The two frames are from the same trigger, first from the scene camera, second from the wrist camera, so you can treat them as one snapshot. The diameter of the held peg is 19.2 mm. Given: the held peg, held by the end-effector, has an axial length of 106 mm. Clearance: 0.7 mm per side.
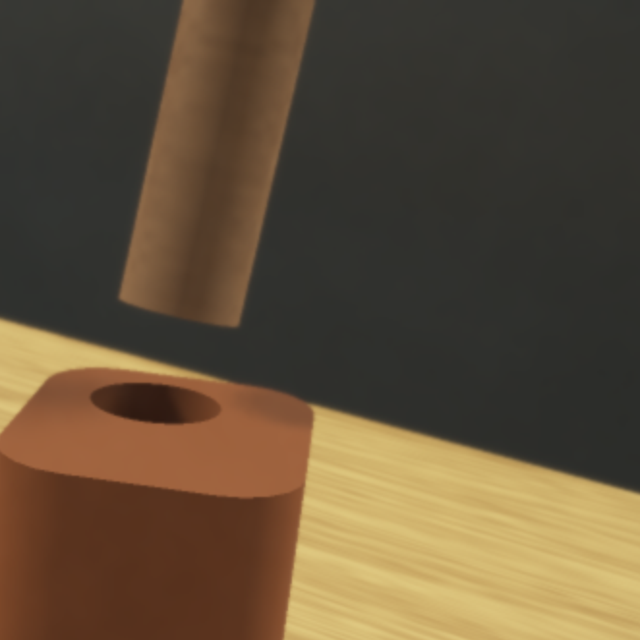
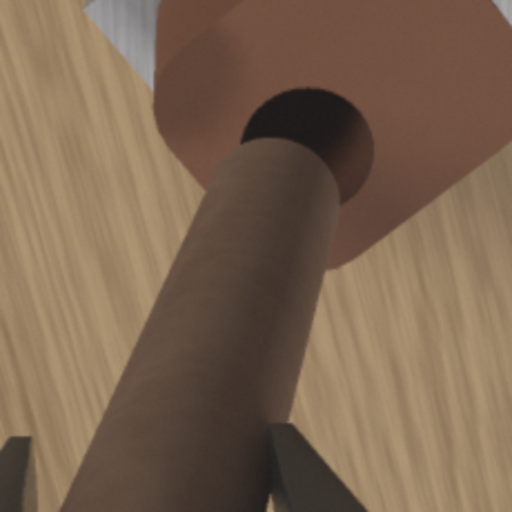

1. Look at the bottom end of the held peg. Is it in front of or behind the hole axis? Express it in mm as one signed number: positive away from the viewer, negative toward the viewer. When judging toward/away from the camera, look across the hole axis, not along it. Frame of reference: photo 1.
6.0
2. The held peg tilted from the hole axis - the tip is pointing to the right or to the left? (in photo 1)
left
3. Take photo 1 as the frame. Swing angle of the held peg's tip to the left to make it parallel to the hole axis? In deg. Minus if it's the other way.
-7
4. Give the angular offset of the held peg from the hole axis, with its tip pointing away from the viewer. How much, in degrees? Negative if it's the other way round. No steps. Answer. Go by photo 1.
-8
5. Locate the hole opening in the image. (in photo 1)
[155, 402]
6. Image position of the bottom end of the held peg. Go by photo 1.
[179, 311]
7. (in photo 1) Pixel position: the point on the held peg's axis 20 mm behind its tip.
[207, 184]
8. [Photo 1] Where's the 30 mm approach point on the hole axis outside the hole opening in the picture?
[174, 210]
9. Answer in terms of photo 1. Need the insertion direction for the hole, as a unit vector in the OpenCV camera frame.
[-0.10, 0.93, 0.34]
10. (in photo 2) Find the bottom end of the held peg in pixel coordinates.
[274, 200]
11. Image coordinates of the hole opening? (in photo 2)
[306, 151]
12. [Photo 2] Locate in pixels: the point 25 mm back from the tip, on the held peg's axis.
[250, 268]
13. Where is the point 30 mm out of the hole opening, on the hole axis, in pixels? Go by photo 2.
[323, 224]
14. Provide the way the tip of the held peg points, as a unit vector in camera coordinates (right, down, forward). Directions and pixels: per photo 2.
[0.21, -0.22, 0.95]
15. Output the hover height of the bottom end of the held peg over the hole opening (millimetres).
13.4
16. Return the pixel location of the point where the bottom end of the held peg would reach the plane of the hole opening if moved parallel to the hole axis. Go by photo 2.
[269, 168]
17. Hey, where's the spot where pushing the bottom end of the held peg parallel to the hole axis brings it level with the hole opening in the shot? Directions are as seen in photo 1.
[170, 392]
